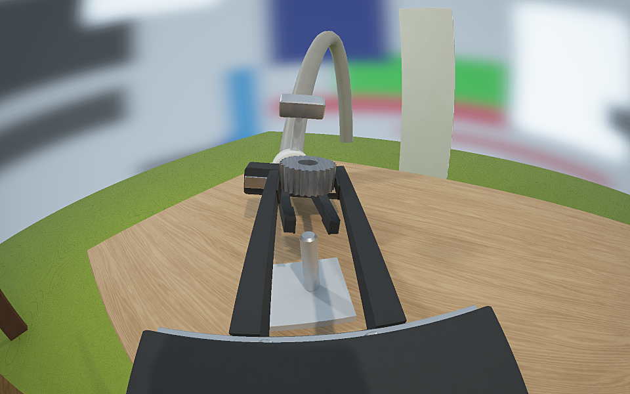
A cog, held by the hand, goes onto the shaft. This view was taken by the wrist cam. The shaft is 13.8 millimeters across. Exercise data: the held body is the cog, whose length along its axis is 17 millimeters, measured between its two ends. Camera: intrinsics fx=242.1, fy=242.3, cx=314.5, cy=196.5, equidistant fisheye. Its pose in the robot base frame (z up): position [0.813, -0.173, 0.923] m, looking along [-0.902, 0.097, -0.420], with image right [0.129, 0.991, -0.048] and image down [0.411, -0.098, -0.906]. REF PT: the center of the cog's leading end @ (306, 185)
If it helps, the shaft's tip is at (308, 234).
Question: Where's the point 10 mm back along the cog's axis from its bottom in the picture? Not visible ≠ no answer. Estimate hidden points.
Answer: (307, 172)

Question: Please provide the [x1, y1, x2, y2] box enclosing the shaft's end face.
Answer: [301, 231, 314, 238]

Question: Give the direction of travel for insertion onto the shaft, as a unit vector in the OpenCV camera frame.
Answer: [0.05, 0.91, 0.42]

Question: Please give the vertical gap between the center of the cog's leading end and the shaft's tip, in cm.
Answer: 3.83 cm

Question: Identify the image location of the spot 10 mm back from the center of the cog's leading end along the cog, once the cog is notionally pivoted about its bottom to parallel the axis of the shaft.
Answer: (305, 172)

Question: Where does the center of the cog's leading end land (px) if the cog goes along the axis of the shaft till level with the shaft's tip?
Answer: (309, 231)

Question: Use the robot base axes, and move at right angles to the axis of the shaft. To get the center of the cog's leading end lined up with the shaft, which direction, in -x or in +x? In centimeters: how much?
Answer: +x, 0.49 cm

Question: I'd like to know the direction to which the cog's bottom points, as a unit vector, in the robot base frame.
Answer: [0.00, -0.11, -0.99]

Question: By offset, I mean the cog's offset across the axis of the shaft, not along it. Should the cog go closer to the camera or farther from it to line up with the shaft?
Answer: Closer

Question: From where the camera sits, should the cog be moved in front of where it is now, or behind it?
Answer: in front

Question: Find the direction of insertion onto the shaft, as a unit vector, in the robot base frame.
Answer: [0.00, 0.00, -1.00]

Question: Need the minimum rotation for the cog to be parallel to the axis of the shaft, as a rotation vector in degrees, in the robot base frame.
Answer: [6, 0, 0]

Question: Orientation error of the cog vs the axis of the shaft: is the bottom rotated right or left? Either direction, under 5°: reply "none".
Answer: Left

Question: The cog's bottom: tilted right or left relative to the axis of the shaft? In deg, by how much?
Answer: Left, 6°
